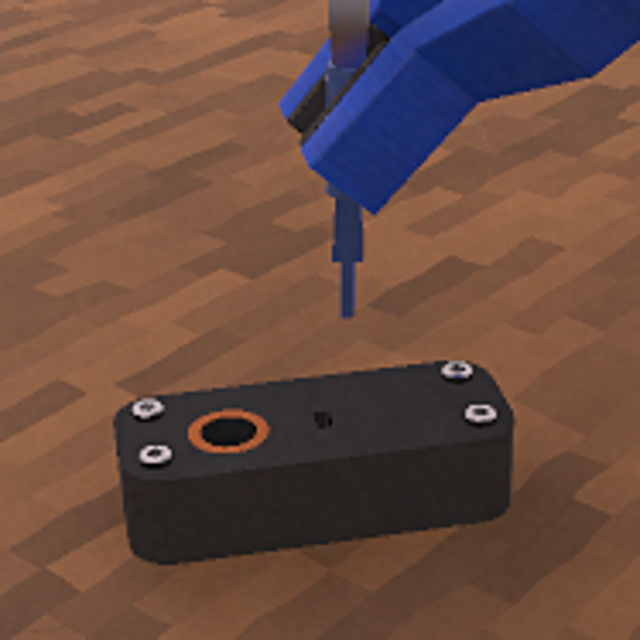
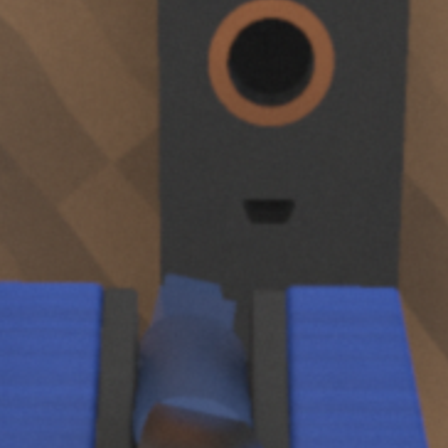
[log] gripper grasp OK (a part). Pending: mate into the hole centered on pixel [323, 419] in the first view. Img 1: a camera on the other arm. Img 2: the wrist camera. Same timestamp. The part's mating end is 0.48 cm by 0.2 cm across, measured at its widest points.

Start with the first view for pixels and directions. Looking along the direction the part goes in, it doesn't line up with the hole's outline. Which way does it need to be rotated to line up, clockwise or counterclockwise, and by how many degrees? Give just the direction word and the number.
counterclockwise 13
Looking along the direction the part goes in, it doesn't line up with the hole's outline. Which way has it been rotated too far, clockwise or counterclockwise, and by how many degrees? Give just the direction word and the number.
clockwise 13
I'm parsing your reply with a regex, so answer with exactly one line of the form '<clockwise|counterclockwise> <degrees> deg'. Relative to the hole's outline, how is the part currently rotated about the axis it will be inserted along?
clockwise 13 deg
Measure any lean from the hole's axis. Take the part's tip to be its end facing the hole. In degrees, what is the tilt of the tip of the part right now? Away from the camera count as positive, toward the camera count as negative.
-4°
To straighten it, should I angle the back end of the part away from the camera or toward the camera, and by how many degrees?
Toward the camera, 4 degrees
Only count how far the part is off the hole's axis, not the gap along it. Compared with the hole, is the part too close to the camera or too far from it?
Too close
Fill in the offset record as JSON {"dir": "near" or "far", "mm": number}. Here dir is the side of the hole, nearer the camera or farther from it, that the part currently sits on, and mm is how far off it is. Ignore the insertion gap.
{"dir": "near", "mm": 6.0}
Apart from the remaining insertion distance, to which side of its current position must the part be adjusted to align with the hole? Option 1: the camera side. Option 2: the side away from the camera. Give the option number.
2
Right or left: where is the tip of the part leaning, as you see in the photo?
left
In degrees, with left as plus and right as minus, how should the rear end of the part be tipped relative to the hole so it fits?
+2°
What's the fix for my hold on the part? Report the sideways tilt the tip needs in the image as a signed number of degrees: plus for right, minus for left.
2°
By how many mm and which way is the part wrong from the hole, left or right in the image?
4.2 mm right
